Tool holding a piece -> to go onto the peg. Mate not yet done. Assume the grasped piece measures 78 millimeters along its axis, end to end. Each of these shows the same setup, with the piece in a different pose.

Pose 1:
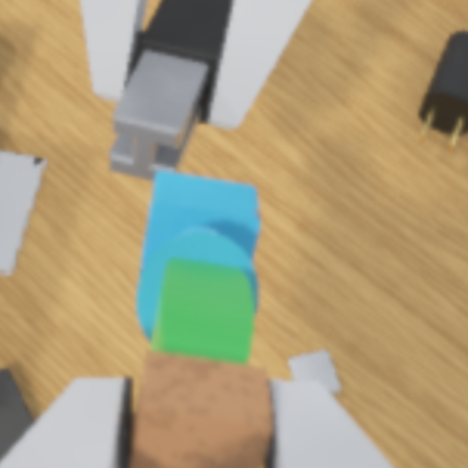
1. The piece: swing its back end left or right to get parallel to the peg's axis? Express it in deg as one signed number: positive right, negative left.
-6.7
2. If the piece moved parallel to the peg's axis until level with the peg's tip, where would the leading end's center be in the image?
(214, 177)

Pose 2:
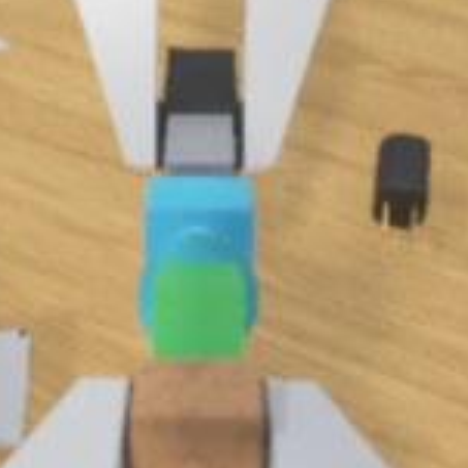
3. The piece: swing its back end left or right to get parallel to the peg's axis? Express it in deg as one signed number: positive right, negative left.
0.0
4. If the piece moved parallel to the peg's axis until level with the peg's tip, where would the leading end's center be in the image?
(199, 191)

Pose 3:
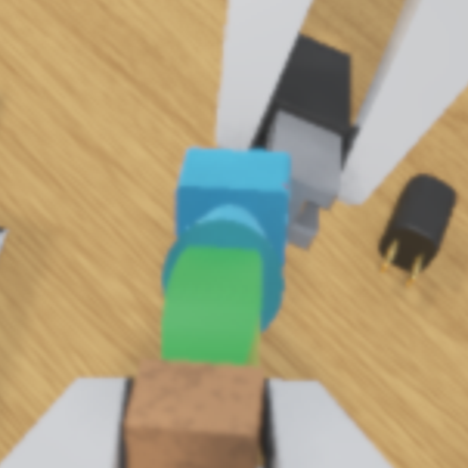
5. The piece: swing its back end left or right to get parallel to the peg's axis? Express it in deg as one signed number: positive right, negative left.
-0.9
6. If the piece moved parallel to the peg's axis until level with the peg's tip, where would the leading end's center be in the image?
(237, 194)

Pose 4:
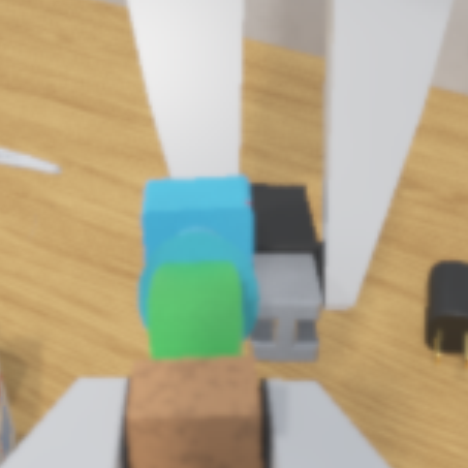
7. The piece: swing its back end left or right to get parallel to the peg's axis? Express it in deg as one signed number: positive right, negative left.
-1.0
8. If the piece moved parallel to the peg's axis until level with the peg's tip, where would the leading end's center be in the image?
(199, 219)

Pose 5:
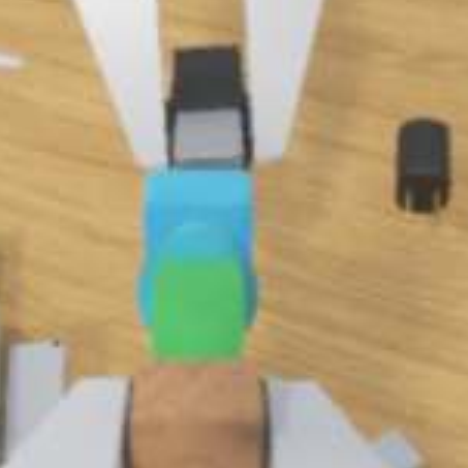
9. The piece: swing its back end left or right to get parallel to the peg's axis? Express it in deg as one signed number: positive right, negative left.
-0.1
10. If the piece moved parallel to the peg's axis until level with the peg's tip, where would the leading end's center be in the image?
(199, 179)

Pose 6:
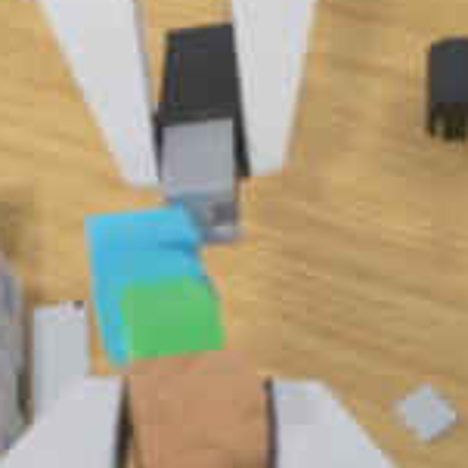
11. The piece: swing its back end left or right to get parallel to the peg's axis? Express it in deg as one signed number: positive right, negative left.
-9.4
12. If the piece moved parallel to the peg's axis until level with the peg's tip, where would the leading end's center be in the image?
(141, 245)

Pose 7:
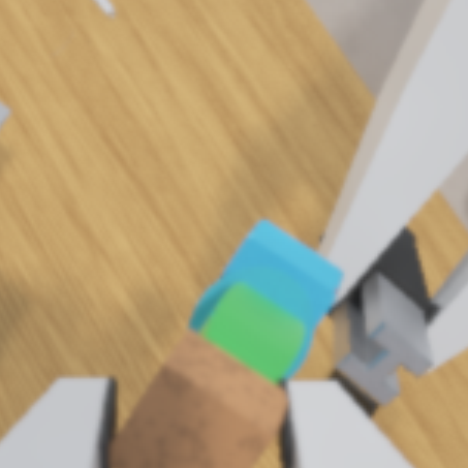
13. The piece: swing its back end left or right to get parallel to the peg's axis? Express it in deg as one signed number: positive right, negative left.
6.6
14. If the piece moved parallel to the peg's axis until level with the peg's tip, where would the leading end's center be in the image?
(277, 280)
